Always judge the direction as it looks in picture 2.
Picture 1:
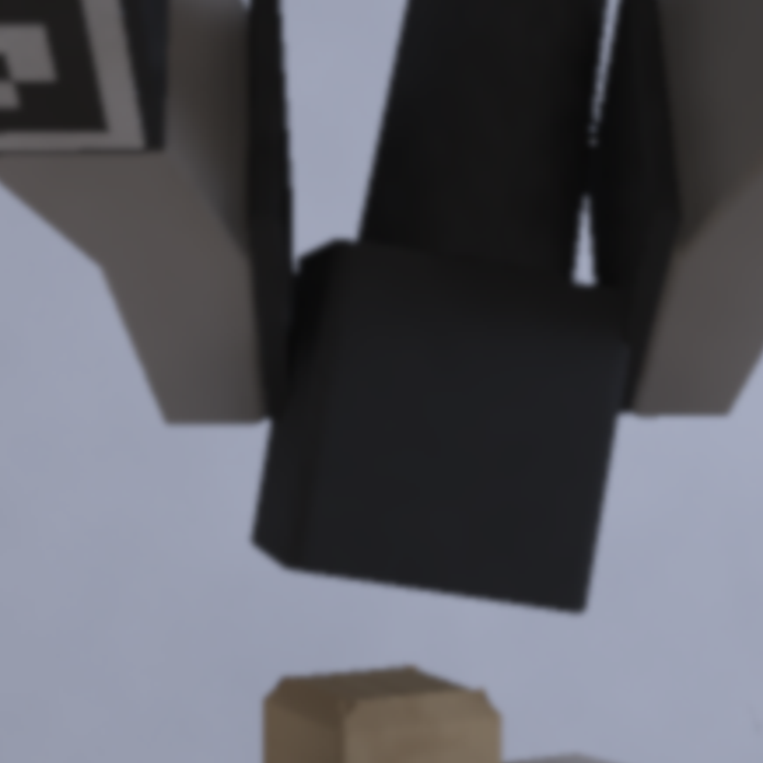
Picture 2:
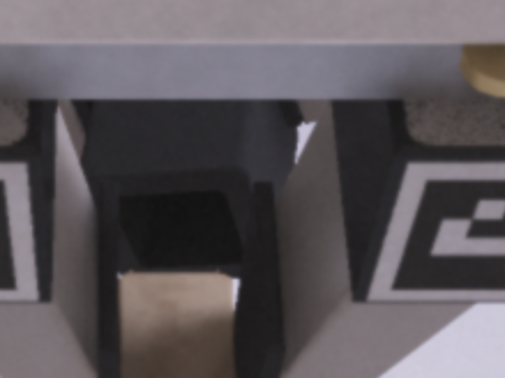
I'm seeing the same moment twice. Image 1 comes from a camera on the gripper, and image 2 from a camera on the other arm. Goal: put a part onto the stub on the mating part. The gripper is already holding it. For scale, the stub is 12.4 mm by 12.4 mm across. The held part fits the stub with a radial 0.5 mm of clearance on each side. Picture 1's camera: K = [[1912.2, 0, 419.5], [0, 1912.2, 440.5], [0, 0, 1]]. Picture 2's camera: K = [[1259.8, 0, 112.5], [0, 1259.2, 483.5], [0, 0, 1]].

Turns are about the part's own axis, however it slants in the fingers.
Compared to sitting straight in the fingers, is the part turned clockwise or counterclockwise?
clockwise
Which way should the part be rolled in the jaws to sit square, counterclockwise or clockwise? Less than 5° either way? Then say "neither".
counterclockwise
